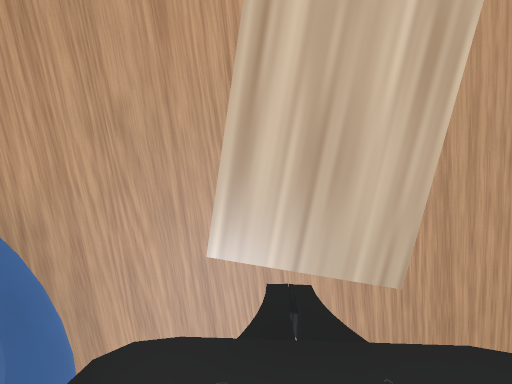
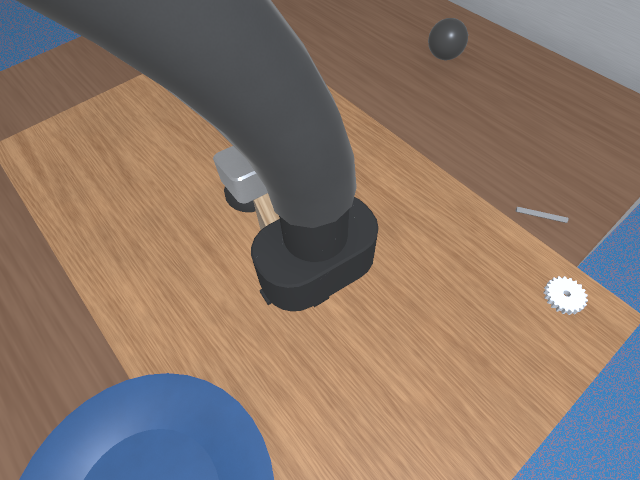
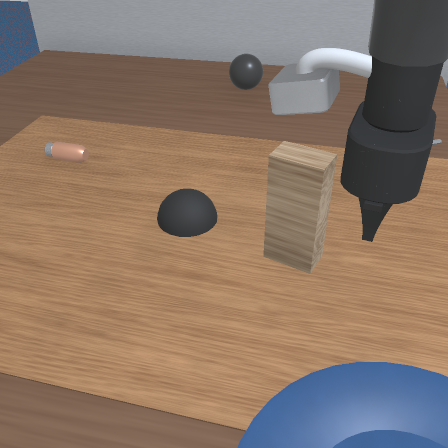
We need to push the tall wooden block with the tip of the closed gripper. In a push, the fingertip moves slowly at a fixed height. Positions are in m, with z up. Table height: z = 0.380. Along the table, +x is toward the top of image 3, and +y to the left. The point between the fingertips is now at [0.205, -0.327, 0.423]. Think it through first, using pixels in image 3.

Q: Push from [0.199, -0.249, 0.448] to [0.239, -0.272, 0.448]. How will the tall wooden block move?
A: Center of mass: [297, 209]
Path: [280, 217] to [302, 191]
The push is 0.068 m up, and the edge of the base is 0.015 m past the center of mass.
Tipping takes table friction over about 0.2, and most tables have more.
Answer: It starts to tip over.
